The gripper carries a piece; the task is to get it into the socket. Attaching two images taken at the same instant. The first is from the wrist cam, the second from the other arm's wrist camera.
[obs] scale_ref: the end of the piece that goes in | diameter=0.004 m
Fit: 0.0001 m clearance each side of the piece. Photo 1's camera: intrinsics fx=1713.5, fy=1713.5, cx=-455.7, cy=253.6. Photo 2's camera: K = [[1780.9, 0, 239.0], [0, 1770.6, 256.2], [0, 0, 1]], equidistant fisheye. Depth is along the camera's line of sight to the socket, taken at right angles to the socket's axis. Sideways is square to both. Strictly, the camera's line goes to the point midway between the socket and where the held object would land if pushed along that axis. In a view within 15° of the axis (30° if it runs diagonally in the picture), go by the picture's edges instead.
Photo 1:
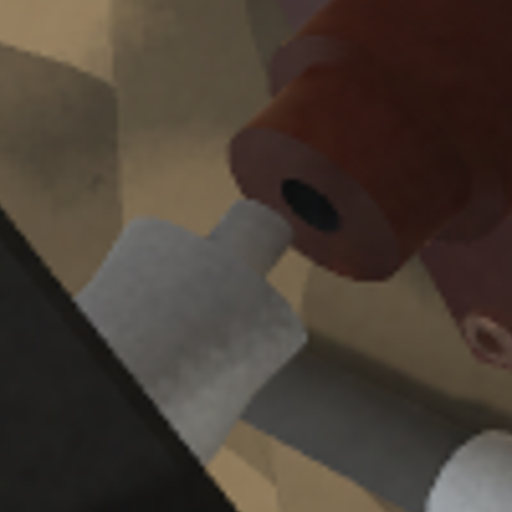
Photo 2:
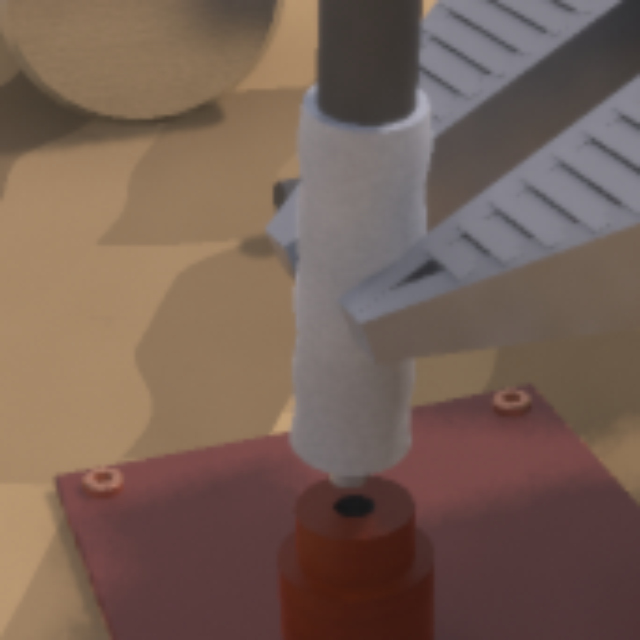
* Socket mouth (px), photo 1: [310, 206]
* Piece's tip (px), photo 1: [265, 220]
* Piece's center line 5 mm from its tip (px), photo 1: [214, 283]
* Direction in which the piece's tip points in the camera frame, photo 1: [0.65, -0.75, 0.09]
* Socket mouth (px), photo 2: [354, 506]
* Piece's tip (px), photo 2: [348, 476]
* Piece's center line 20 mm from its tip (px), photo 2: [356, 312]
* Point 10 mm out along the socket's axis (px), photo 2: [352, 421]
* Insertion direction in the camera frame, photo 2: [0.06, 0.90, 0.42]
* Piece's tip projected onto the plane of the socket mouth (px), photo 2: [349, 499]
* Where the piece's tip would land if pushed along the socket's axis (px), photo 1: [299, 188]
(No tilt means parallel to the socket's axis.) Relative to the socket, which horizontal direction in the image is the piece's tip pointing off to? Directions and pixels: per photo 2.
Left
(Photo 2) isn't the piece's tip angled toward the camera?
no
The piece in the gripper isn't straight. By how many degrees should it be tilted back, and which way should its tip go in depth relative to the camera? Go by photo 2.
7.4°, tip toward the camera
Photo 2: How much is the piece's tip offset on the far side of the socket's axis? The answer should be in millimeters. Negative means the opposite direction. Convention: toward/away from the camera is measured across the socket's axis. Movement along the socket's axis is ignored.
1.3
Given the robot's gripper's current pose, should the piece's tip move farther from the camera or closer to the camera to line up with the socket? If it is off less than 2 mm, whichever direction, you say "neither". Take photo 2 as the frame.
neither
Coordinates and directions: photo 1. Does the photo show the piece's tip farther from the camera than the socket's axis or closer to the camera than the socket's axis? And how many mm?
0.7 mm closer
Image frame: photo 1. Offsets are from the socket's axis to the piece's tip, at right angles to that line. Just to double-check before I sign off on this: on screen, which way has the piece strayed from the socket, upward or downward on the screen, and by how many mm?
Upward, 1.2 mm
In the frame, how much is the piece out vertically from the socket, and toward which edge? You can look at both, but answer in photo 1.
1.2 mm, toward the top edge
